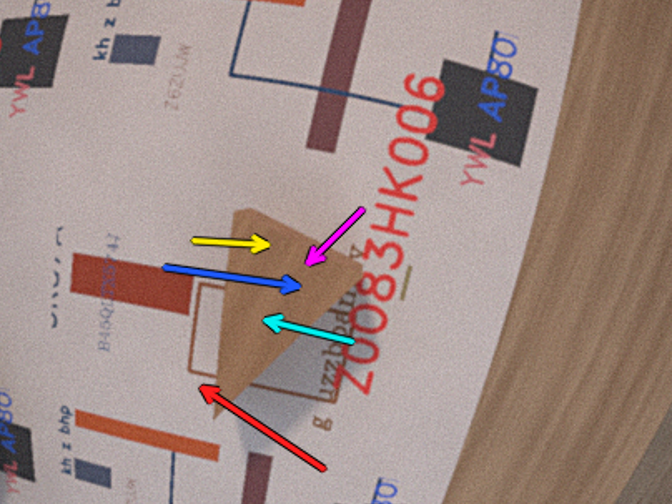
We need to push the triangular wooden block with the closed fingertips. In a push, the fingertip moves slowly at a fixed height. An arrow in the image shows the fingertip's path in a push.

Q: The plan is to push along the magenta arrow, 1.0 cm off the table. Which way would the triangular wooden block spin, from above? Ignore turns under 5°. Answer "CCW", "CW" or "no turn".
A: no turn
